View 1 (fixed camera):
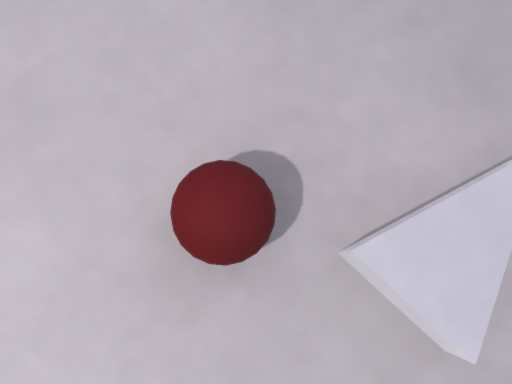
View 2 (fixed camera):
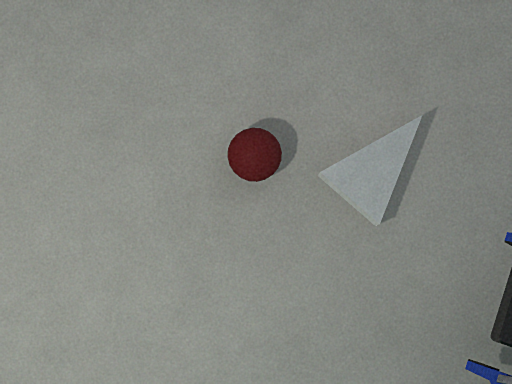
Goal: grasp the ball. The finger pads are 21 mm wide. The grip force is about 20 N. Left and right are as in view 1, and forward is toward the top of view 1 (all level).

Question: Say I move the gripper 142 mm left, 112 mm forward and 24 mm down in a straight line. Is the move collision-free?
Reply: No.
